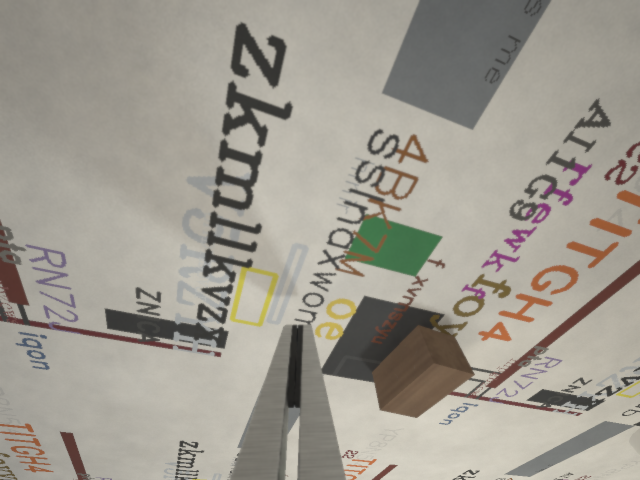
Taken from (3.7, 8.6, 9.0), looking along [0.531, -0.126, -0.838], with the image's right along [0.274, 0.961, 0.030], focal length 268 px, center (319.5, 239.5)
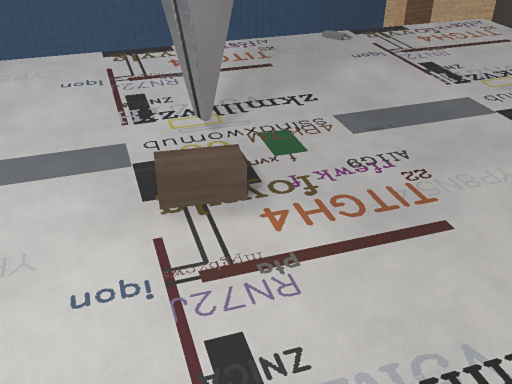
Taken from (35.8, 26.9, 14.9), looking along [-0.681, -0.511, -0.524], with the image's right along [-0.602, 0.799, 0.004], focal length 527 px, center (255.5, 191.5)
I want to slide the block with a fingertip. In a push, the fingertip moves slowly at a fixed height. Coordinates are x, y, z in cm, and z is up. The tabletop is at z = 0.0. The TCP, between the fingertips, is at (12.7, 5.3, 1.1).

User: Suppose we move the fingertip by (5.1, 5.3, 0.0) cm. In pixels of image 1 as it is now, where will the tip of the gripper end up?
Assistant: (427, 368)

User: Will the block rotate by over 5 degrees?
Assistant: Yes

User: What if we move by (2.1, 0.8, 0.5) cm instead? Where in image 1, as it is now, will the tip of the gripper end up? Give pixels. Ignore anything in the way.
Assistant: (327, 360)
